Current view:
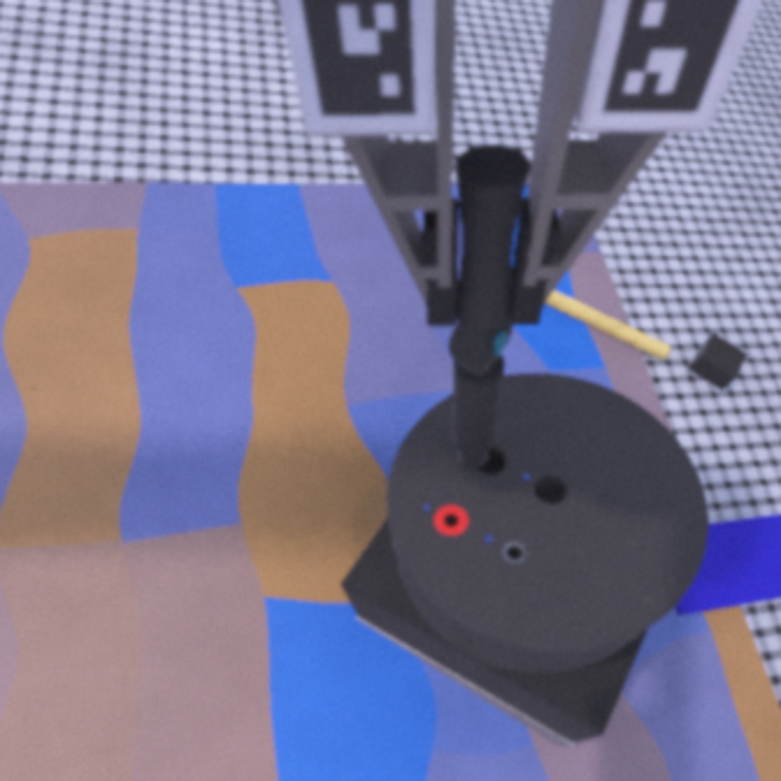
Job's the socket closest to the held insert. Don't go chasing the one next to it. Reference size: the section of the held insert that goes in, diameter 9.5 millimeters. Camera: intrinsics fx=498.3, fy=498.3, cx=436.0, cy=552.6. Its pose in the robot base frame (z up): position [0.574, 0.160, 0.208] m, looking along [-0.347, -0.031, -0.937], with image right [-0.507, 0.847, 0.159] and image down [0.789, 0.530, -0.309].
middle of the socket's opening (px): [490, 460]
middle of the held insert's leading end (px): [472, 455]
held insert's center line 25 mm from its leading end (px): [476, 396]
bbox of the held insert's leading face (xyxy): [457, 443, 487, 467]
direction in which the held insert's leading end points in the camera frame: [0.02, 0.43, 0.90]
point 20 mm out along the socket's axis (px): [496, 417]
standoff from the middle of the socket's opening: 3 mm
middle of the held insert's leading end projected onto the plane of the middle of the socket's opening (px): [472, 461]

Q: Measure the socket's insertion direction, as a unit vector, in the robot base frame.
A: [0.00, 0.20, -0.98]

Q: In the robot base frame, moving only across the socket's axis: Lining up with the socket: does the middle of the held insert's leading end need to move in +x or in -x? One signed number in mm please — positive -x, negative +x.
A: 3

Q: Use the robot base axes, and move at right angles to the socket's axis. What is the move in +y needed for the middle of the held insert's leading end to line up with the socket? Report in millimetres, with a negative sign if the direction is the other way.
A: 4
